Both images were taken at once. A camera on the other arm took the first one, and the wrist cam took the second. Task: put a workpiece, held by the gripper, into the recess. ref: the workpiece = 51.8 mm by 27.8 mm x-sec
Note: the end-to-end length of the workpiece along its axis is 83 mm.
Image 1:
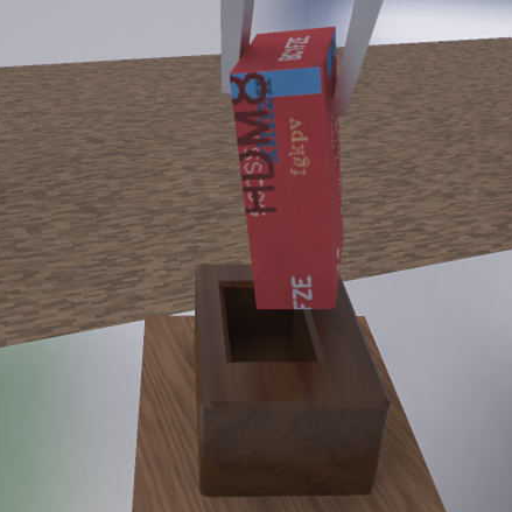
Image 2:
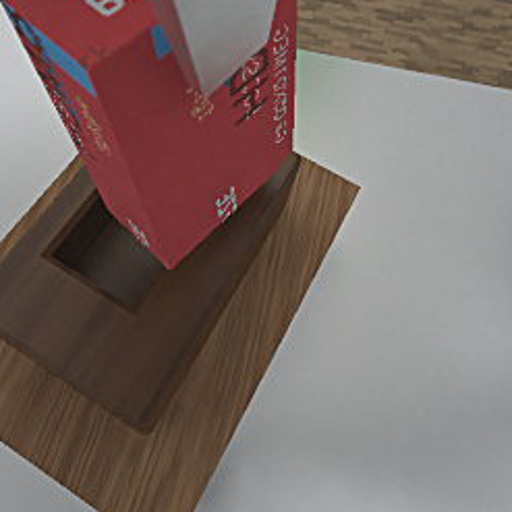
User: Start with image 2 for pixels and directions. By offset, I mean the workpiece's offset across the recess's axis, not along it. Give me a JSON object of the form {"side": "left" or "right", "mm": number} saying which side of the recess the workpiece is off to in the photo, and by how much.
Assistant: {"side": "right", "mm": 19}

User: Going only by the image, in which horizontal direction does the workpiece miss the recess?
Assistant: Rightward

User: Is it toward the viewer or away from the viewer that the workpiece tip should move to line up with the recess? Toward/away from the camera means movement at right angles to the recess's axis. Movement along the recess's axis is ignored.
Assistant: toward

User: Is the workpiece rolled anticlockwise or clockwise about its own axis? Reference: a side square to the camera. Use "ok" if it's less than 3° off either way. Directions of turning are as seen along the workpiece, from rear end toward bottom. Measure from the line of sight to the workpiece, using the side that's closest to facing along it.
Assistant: anticlockwise

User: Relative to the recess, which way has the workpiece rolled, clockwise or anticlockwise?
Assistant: clockwise

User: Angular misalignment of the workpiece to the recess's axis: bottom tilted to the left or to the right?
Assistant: right

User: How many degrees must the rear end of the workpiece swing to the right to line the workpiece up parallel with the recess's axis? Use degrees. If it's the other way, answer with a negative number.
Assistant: 7

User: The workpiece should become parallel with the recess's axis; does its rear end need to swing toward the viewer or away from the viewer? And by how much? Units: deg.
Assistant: toward, 6°

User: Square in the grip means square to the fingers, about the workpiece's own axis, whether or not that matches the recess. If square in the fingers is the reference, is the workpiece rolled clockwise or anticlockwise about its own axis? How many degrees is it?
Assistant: 0°
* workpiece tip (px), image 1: (302, 274)
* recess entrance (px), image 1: (267, 317)
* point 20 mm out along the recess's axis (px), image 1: (271, 271)
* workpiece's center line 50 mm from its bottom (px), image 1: (293, 147)
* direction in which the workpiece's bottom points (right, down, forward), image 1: [0.13, 0.82, 0.56]
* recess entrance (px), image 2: (144, 207)
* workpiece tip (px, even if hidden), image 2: (203, 183)
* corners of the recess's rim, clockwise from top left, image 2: (154, 124), (229, 166), (133, 306), (49, 253)
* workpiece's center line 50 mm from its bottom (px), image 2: (179, 73)
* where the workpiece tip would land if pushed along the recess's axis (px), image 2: (202, 199)
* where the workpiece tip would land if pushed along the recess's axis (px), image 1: (299, 301)

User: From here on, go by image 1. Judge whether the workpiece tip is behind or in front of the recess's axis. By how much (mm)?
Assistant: behind, 14 mm

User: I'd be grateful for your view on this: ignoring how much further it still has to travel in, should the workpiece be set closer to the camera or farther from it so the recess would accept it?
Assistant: closer

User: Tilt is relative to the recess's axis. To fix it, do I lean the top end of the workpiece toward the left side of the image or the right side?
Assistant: Right side

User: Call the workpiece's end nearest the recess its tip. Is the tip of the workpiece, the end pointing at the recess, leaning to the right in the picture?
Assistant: Yes
